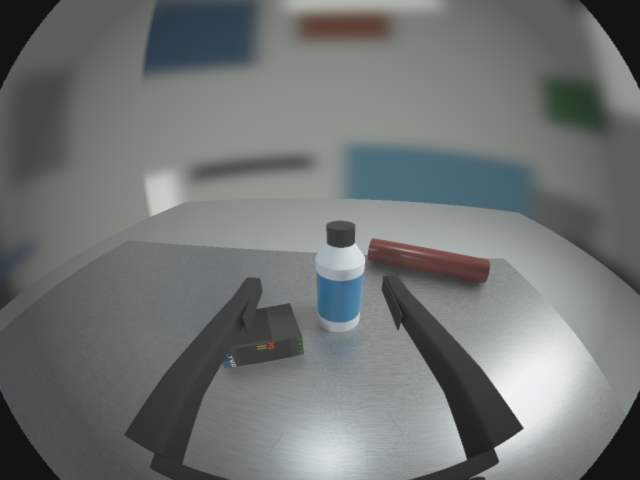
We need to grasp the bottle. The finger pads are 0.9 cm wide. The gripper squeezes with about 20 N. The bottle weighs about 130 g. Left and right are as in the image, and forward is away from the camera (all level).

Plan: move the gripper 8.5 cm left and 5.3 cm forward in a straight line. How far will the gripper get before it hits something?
All the way
